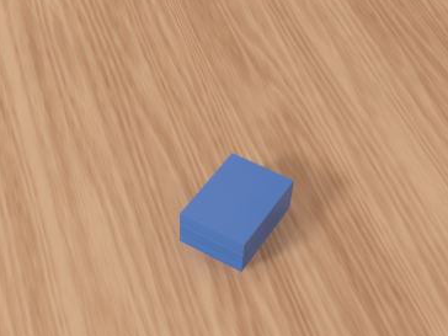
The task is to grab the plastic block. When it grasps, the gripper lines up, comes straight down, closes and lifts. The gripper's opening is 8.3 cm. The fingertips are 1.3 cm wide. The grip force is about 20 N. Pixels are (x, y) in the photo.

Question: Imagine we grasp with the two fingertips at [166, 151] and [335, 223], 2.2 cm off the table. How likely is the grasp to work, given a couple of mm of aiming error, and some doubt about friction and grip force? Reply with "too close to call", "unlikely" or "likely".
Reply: unlikely
